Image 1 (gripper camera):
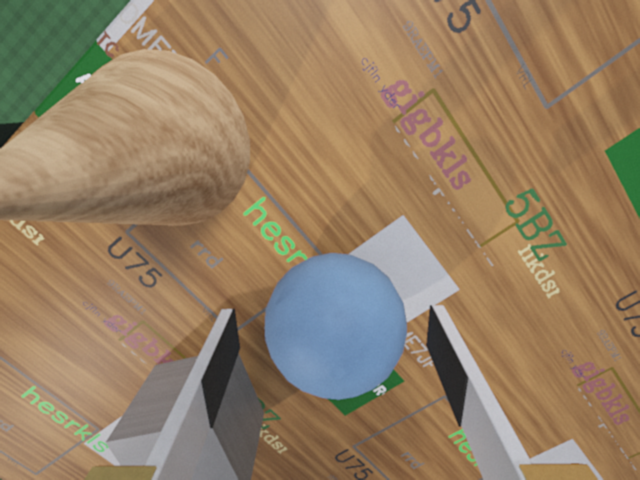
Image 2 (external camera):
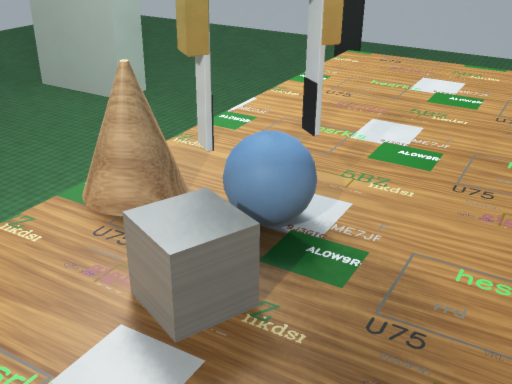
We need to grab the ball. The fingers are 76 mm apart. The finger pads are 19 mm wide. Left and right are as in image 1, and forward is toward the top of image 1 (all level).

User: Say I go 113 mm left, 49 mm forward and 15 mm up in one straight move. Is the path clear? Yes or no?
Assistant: No
